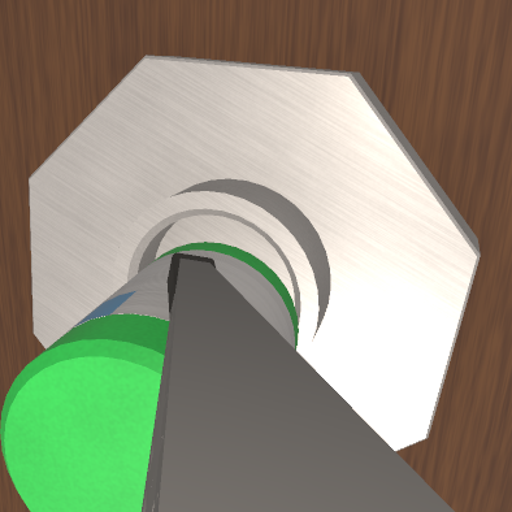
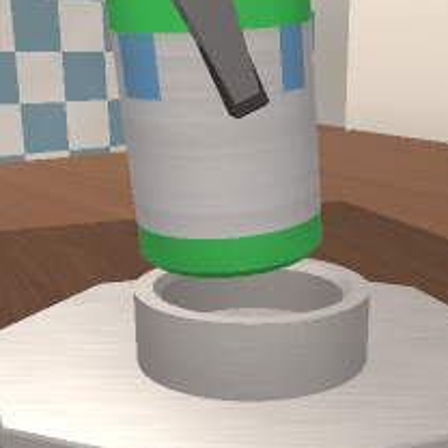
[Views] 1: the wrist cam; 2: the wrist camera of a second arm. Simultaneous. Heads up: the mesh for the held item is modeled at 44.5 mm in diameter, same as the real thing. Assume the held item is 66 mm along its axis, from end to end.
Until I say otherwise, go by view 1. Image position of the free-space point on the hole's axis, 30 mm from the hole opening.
(165, 343)
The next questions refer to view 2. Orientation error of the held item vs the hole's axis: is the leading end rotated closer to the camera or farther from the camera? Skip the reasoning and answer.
farther
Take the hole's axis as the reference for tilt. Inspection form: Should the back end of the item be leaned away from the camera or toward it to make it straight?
The back end should be leaned 3.7° away from the camera.
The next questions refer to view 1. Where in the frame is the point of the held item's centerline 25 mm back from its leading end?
(185, 364)
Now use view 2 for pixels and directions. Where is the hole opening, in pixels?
(253, 284)
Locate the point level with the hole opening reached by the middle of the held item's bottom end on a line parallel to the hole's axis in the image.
(233, 283)
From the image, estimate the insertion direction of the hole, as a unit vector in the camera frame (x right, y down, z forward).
[-0.03, 0.94, 0.34]
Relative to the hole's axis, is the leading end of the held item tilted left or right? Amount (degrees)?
4.4 degrees right
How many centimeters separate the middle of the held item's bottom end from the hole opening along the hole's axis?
0.88 cm
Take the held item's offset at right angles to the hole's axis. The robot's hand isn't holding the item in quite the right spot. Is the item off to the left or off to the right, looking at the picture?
It's off to the left.
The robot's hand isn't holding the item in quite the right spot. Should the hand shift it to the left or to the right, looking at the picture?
It should shift it to the right.
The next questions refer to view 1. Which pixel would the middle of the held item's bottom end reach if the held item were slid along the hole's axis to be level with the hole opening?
(223, 312)
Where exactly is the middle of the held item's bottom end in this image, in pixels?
(212, 324)
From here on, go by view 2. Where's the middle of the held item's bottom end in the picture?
(233, 249)
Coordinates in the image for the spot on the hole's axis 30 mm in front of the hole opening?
(252, 164)
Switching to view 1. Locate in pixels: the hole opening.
(209, 299)
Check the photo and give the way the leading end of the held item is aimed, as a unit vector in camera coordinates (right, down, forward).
[0.29, -0.34, 0.90]
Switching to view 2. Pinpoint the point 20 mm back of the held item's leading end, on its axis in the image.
(225, 169)
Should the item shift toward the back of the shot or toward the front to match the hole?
Toward the front
